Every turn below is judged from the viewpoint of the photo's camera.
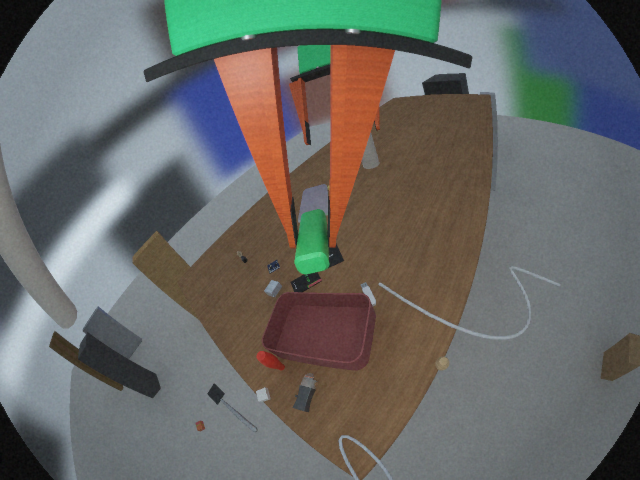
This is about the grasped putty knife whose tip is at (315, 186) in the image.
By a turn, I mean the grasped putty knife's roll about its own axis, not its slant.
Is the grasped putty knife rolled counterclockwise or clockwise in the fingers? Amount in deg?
15° counterclockwise
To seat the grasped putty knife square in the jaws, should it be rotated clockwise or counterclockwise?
clockwise
